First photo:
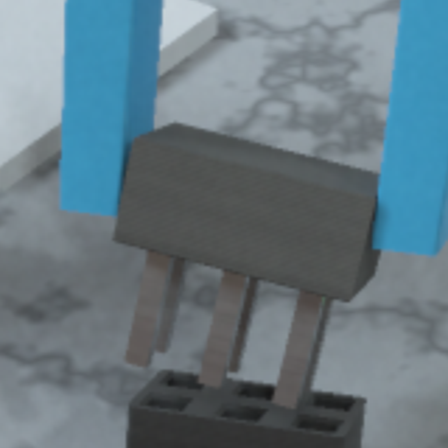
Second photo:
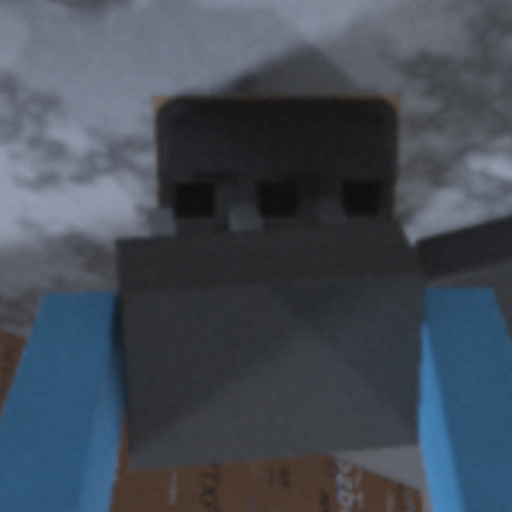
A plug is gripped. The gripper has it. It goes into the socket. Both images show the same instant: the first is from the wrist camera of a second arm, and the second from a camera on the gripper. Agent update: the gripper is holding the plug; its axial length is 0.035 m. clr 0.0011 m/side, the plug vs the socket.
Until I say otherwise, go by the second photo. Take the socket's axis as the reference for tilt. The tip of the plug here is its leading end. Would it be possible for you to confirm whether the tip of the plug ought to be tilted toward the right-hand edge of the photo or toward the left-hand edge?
It ought to be tilted toward the right-hand edge.

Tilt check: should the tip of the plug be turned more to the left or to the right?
right

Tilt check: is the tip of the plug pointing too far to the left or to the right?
left

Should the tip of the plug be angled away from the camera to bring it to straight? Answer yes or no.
no

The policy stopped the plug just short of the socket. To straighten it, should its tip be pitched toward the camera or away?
Its tip should be pitched toward the camera.

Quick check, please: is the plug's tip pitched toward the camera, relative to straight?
No

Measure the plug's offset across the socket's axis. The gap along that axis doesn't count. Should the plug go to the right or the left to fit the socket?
It should go to the right.

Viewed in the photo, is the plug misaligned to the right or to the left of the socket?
Left
